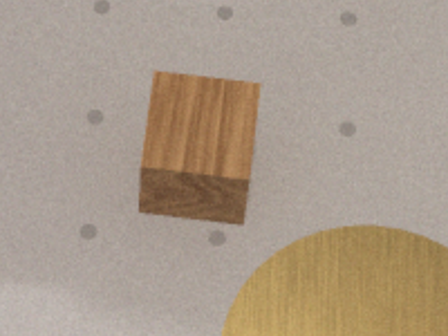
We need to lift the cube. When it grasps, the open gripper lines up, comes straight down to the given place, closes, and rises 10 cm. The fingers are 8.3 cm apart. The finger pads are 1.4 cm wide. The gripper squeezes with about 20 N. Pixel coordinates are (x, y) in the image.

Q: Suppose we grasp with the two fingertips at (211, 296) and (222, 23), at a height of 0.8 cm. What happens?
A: It's held firmly, and lifts cleanly.
